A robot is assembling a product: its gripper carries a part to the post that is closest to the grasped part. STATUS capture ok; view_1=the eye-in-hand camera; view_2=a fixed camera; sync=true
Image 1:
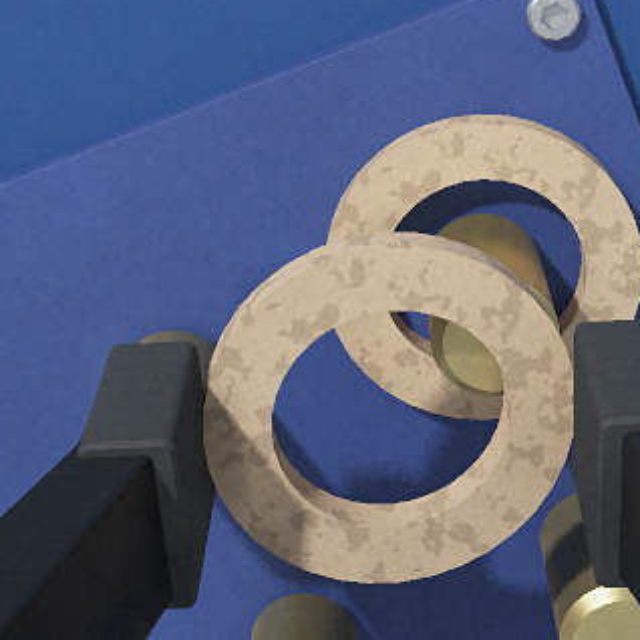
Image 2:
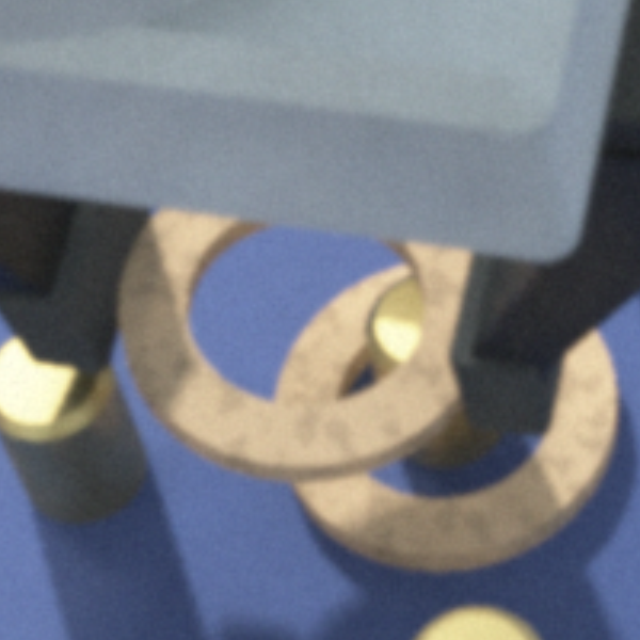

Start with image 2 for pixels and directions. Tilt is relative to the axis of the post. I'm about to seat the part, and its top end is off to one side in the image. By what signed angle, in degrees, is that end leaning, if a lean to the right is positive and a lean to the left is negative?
5°
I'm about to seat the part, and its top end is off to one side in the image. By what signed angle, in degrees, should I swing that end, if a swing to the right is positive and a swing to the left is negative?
-5°
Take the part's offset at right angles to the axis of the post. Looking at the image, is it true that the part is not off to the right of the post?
Yes
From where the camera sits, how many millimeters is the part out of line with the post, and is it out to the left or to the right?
14 mm, to the left
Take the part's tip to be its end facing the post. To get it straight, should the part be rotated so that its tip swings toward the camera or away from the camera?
Toward the camera
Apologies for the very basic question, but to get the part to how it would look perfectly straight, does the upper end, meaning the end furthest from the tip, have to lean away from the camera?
Yes
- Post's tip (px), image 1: (496, 343)
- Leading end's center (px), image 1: (388, 401)
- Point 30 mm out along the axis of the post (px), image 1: (523, 488)
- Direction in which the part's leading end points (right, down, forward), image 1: [-0.12, -0.27, 0.95]
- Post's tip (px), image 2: (429, 319)
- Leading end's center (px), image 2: (307, 320)
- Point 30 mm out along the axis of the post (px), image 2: (400, 170)
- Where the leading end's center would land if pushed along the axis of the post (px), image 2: (312, 338)
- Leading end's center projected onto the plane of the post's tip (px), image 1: (388, 385)
